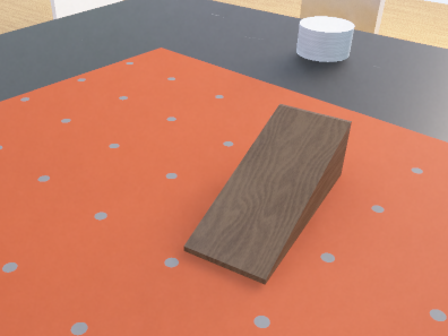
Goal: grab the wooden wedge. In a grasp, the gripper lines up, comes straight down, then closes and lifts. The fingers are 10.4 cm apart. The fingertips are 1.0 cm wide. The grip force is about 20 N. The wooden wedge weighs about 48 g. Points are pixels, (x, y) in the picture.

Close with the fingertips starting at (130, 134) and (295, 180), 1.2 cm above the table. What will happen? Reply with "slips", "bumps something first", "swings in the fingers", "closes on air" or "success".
bumps something first
